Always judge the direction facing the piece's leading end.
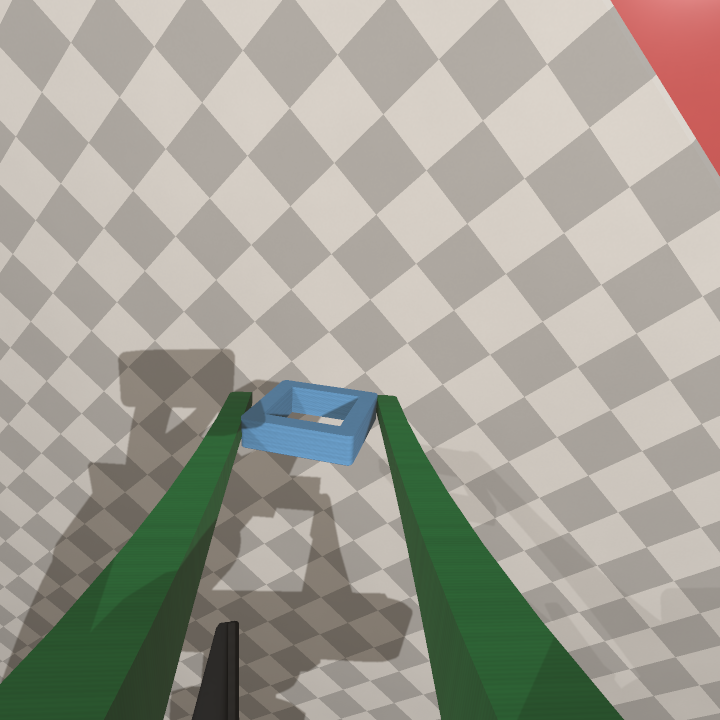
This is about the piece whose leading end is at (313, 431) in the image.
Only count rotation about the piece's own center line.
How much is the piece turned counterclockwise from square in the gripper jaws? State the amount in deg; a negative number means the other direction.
18

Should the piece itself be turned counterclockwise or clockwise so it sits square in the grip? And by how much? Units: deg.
clockwise, 18°
